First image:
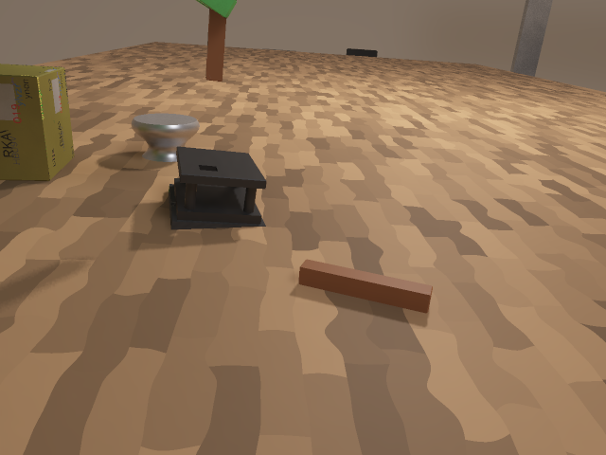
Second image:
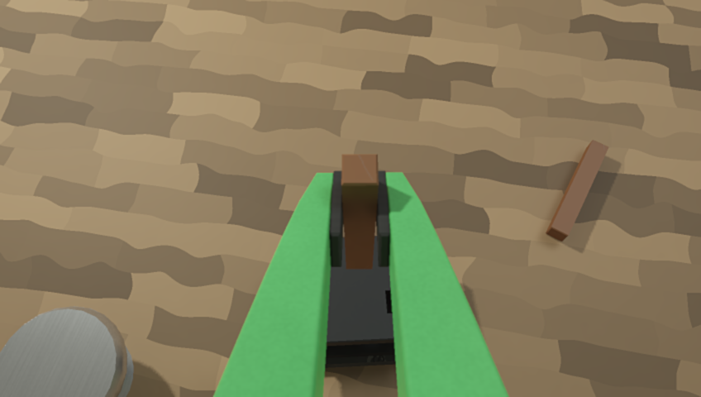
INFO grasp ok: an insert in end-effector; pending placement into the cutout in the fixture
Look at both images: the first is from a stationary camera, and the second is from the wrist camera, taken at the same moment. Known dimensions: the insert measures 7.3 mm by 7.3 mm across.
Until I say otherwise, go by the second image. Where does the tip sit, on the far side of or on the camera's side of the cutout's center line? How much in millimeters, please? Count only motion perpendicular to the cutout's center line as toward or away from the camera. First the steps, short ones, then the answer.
The second image: tip at (359, 257), cutout at (398, 301)
The first image: tip at (213, 80), cutout at (208, 168)
Let g be the gap along the axis, d the offset away from the second image's camera, and s the offset to the right in the second image
s ≈ -13.1 mm
In the second image it looks 9.6 mm out along the axis: 0.33 g + 0.94 d + 0.1 s = 9.6
In the first image it looks 40.6 mm out along the axis: 0.96 g - 0.01 d - 0.27 s = 40.6
Solving: g = 38.6 mm, d = -1.9 mm
=> Camera's side, 1.9 mm
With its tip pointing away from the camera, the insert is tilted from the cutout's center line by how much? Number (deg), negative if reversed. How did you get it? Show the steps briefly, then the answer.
If it were straight, the insert would be seen about 24° from end-on
It's seen about 22° from end-on
Its back end leans 24 - 22 = 2° towards the camera, so its tip points away from the camera
=> +2
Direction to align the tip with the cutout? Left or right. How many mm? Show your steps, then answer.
Tip at (359, 257), cutout at (398, 301)
Gap along the axis ≈ 38.4 mm
Pushed straight in, it lands at (359, 302)
Its miss has a component of 38.3 px left
Scale that way ≈ 2.92 px/mm
Offset = 38.3 / 2.92 = 13.1 mm
=> Right, 13.1 mm
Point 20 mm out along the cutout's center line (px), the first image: (212, 125)
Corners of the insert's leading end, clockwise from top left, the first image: (206, 78), (220, 79), (221, 81), (207, 80)
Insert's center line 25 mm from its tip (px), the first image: (217, 22)
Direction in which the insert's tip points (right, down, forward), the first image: [-0.13, 0.92, 0.37]
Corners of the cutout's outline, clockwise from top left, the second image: (385, 290), (408, 289), (411, 312), (387, 313)
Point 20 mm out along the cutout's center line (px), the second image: (402, 280)
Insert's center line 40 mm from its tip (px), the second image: (359, 187)
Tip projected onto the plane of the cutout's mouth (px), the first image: (206, 160)
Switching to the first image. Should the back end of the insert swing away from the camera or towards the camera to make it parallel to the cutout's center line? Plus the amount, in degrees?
0°
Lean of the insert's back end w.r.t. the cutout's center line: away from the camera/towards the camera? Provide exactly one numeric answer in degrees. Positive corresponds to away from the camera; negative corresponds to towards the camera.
0
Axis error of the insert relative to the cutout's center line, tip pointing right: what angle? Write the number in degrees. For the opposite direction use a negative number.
+2
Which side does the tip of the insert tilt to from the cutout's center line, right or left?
Right
